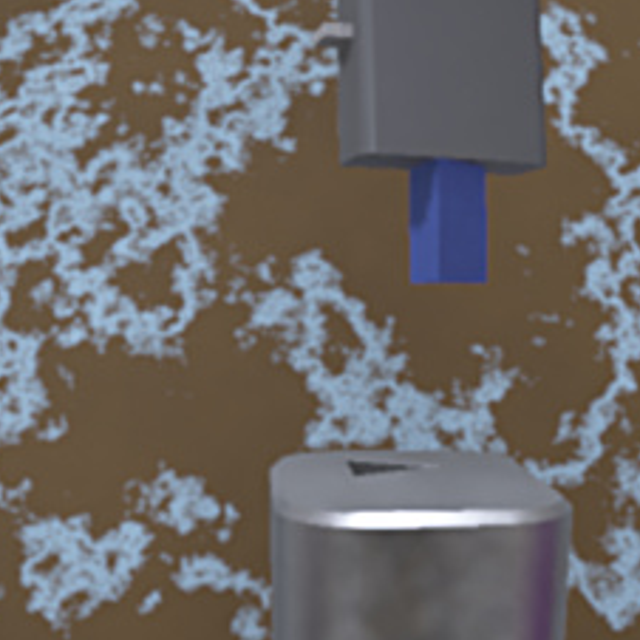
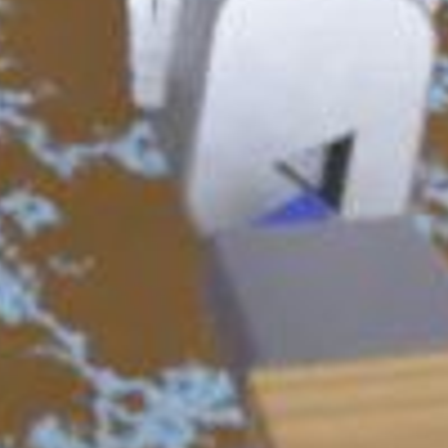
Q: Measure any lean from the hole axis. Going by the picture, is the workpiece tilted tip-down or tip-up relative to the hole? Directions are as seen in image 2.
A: tip-up
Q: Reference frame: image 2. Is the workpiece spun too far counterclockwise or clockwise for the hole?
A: Counterclockwise
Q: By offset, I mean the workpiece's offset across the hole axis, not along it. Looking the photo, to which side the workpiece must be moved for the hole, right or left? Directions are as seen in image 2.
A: Right
